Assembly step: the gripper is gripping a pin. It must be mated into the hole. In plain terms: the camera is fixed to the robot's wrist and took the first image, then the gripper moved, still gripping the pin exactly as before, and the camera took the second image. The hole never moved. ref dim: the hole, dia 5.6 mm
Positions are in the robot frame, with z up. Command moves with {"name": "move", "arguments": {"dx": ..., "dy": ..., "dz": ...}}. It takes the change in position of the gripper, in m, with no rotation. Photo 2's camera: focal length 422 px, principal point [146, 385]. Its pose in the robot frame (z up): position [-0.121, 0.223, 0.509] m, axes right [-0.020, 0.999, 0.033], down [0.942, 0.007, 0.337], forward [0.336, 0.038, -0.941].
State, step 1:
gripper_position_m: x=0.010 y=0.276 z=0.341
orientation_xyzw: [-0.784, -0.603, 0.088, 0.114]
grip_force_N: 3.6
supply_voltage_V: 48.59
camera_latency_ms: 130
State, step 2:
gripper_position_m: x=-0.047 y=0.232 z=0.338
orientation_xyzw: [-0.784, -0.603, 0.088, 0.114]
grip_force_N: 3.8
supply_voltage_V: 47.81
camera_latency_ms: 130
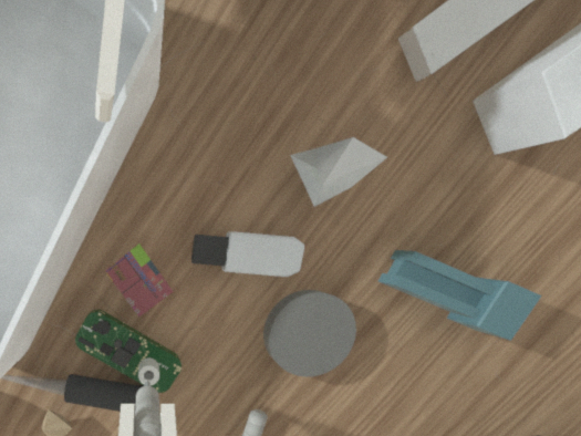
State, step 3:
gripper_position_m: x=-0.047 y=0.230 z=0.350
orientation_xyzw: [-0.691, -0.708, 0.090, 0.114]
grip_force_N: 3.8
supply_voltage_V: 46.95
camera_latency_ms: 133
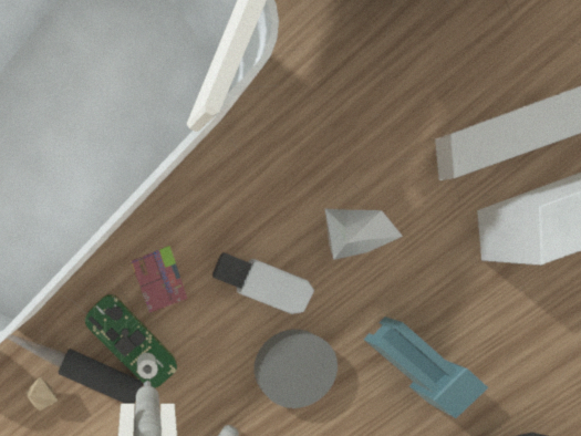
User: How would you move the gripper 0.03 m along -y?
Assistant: {"name": "move", "arguments": {"dx": 0.000, "dy": -0.030, "dz": 0.000}}
